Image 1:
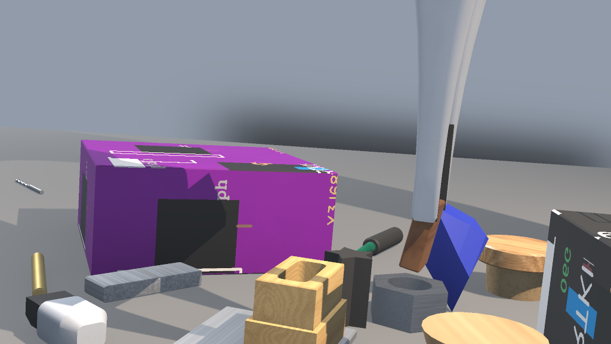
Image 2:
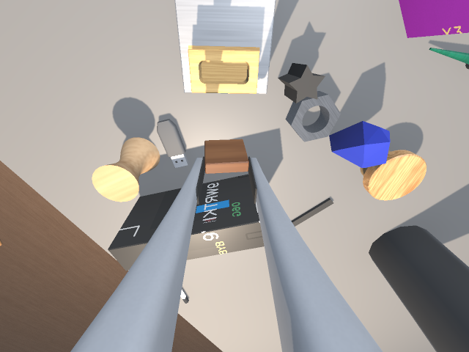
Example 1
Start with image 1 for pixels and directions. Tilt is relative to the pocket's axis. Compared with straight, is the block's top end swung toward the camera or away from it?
The top end is swung away from the camera.
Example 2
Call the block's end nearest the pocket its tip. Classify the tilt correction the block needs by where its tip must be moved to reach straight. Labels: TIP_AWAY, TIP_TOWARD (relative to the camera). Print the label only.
TIP_AWAY
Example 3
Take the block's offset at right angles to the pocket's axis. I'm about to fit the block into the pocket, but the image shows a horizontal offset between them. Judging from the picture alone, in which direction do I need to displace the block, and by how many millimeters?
Left, 39.9 mm.
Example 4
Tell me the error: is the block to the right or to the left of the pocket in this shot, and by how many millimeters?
To the right, 39.9 millimeters
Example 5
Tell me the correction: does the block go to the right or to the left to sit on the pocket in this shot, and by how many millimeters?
To the left, 39.9 millimeters
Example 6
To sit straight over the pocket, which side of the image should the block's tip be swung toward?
Right
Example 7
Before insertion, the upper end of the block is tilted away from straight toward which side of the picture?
Right
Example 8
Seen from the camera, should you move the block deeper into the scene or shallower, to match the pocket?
Deeper
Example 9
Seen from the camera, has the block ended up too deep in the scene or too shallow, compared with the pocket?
Too shallow
